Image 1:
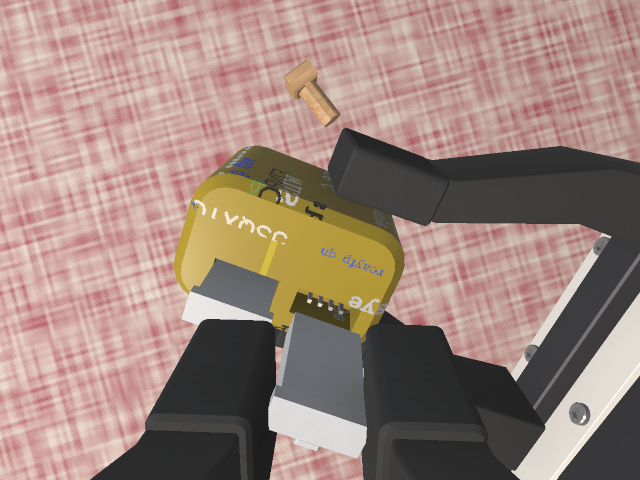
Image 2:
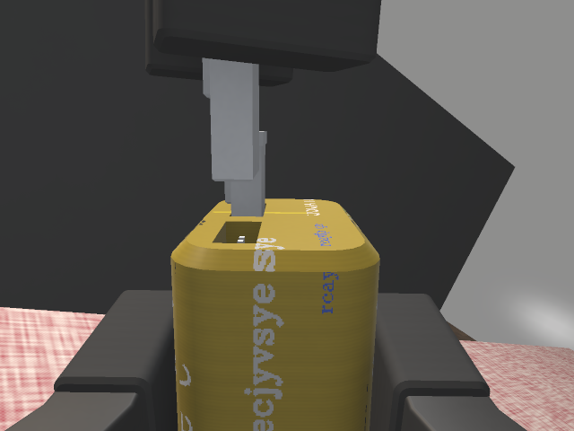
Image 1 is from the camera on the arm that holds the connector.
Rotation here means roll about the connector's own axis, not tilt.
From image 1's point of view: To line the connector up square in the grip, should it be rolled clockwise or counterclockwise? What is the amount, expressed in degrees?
19.8° counterclockwise

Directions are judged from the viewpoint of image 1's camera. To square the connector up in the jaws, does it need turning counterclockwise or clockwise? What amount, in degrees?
19.8° counterclockwise

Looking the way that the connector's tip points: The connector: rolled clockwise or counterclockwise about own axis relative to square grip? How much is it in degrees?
19.8° clockwise
